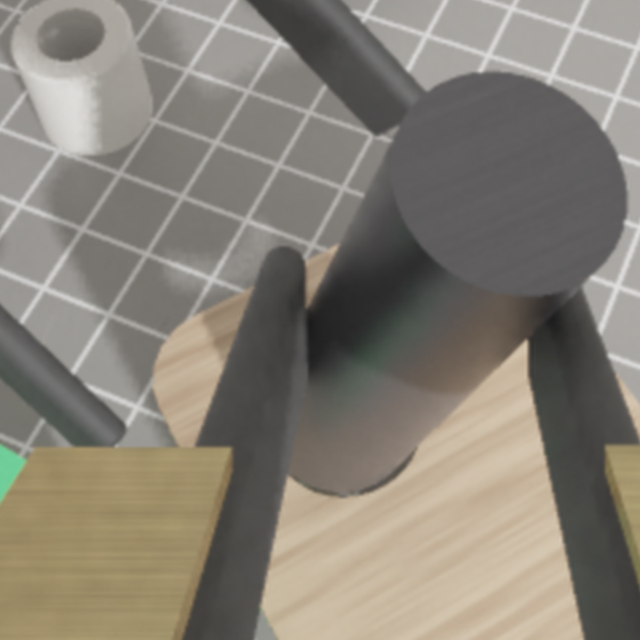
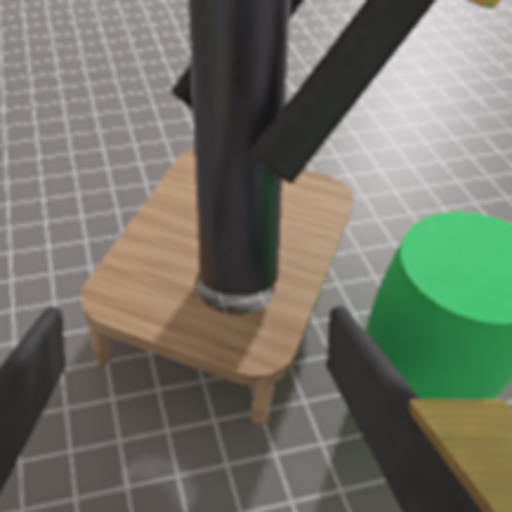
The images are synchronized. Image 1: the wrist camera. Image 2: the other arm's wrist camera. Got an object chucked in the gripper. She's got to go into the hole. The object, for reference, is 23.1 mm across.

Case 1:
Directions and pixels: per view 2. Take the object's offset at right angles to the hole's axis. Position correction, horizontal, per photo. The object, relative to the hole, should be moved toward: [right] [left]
Left
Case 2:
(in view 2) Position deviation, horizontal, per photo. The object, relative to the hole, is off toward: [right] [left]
Right
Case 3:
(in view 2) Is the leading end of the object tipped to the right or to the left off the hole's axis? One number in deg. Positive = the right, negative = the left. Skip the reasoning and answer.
4
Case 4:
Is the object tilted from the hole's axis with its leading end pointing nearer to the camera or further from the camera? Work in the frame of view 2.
Nearer
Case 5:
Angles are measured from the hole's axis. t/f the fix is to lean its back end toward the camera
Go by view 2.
true
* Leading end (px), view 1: [339, 415]
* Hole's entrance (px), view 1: [345, 423]
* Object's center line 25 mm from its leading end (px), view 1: [375, 365]
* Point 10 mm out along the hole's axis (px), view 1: [342, 396]
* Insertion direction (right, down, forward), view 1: [0.01, 0.54, 0.84]
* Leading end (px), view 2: [238, 274]
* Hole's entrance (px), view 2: [234, 283]
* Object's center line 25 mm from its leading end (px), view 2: [238, 194]
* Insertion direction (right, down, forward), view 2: [0.00, 0.66, 0.75]
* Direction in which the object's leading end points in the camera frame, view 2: [0.04, 0.84, 0.53]
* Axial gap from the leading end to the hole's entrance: 4.3 mm
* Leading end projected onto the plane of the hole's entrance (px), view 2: [237, 284]
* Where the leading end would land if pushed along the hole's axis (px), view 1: [340, 426]
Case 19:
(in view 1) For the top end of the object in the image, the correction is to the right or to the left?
left
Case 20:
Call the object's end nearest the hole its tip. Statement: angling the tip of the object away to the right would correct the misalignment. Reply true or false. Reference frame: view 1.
true
